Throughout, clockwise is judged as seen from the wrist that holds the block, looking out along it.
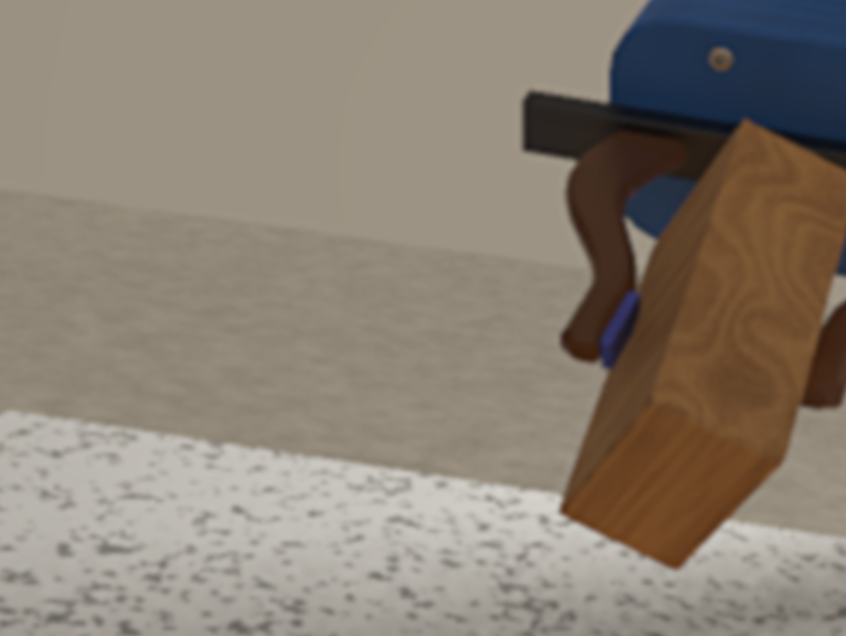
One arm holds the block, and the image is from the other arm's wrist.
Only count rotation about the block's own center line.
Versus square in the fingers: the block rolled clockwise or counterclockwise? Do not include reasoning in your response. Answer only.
Counterclockwise

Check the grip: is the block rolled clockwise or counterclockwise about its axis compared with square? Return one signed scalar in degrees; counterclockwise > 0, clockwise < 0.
+27

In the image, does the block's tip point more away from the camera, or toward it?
Toward
